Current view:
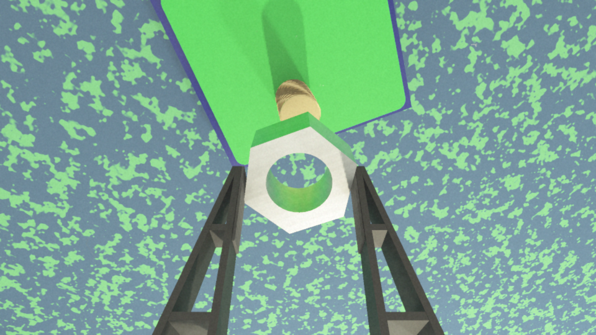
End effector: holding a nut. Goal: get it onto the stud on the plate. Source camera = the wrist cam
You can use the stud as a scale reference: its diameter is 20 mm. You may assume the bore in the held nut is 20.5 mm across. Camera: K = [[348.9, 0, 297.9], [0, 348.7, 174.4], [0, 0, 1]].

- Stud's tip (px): (300, 115)
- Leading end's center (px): (298, 162)
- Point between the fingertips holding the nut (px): (298, 174)
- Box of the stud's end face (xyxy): [281, 96, 319, 133]
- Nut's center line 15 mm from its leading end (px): (299, 181)
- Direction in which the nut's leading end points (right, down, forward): [-0.01, -0.42, 0.91]
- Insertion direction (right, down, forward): [-0.13, -0.47, 0.87]
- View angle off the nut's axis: 23°
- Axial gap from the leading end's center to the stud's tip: 46.9 mm
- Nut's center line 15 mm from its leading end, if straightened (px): (304, 183)
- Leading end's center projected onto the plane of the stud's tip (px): (285, 118)

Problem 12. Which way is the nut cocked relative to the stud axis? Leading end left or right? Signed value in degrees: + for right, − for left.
5

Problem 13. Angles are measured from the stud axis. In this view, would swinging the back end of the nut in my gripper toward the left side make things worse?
Yes

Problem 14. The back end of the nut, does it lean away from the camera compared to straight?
No

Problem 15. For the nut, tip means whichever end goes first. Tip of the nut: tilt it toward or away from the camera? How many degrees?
Toward, 5°
